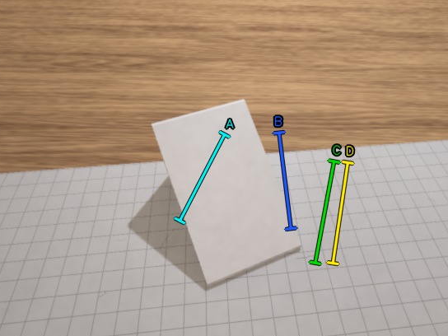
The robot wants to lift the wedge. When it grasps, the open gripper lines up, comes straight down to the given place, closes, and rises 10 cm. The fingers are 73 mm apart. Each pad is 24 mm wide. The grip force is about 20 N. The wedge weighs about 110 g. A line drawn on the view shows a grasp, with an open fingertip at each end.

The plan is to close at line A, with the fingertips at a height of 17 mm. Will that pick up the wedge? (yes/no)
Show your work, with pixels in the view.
Open fingertips: (179, 220) and (224, 134)
Way in: a finger hits the wedge at (235, 101).
Answer: no
